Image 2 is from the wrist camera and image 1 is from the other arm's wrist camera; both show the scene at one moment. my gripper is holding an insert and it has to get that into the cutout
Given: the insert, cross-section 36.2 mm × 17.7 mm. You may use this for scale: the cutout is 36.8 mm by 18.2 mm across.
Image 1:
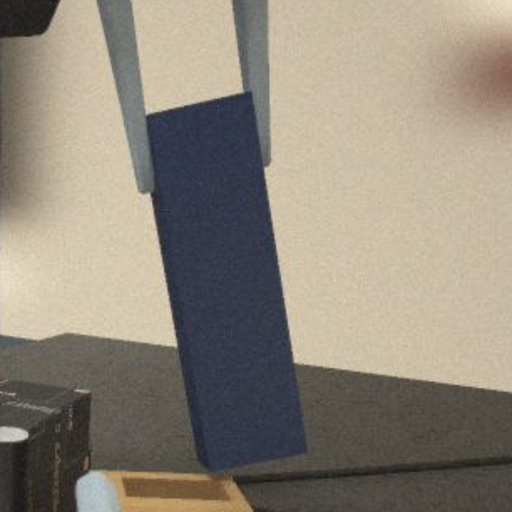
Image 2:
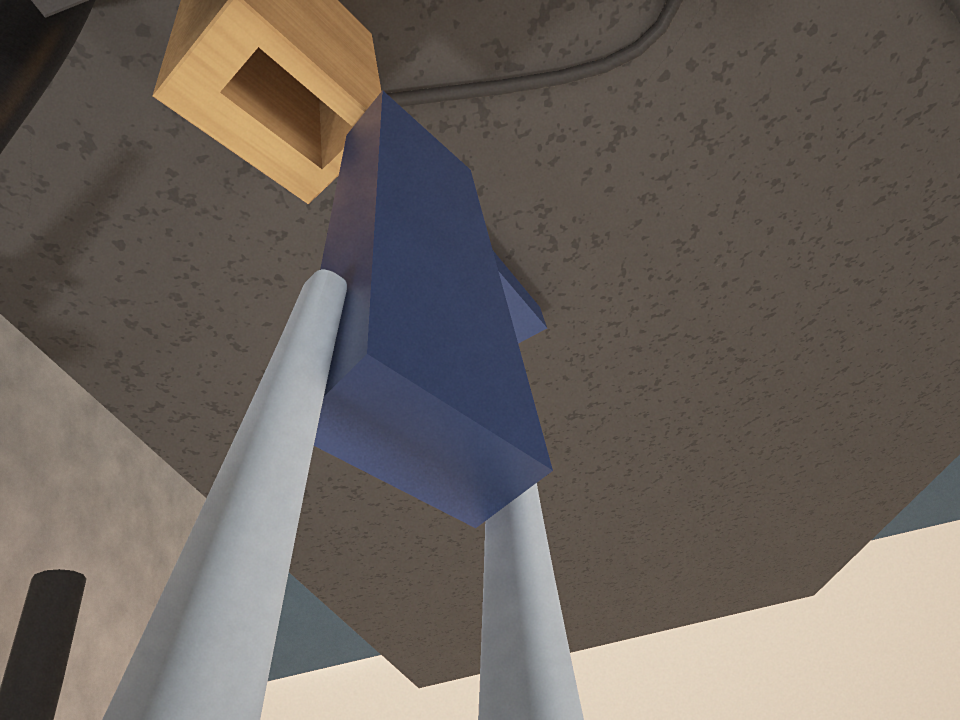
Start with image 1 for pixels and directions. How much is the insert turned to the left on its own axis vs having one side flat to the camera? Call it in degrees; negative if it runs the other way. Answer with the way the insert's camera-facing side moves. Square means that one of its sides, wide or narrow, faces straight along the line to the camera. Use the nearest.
-16.8

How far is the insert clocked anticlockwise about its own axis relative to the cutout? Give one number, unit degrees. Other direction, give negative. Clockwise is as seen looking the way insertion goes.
+4.5

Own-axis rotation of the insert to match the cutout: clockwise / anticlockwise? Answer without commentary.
Clockwise

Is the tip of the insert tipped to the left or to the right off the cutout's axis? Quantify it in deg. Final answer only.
Right, 13.9°

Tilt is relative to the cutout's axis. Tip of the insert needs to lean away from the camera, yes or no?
Yes

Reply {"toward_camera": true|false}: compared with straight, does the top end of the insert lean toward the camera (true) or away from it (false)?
{"toward_camera": false}

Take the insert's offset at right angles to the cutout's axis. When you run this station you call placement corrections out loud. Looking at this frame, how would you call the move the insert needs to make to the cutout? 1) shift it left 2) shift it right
1

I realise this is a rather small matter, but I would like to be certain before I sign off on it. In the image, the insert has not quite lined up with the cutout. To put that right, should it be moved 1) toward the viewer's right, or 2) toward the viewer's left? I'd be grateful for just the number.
2

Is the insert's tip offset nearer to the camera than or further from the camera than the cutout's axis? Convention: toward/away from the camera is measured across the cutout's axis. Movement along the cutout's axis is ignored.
Further

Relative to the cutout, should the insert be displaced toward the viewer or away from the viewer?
Toward the viewer

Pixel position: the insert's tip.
(250, 456)

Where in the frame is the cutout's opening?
(174, 488)

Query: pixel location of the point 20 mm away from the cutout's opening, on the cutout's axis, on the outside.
(178, 436)

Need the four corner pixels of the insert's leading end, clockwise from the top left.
(197, 460), (288, 442), (308, 452), (210, 472)

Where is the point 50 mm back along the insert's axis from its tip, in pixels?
(229, 329)

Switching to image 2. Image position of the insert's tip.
(410, 152)

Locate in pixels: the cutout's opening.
(293, 113)

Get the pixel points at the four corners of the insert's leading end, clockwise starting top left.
(382, 90), (470, 169), (434, 208), (346, 135)

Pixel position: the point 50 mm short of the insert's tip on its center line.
(414, 219)

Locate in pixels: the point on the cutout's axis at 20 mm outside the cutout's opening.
(292, 150)

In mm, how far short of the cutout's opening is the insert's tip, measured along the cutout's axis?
7 mm

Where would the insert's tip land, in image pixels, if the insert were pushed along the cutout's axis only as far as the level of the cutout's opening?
(407, 140)

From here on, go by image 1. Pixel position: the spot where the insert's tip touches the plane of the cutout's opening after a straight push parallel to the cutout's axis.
(249, 473)

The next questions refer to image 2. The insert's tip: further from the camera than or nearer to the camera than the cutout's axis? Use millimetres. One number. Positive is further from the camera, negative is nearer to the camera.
+11

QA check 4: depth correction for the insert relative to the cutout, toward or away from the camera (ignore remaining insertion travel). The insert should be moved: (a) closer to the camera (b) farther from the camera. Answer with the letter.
a
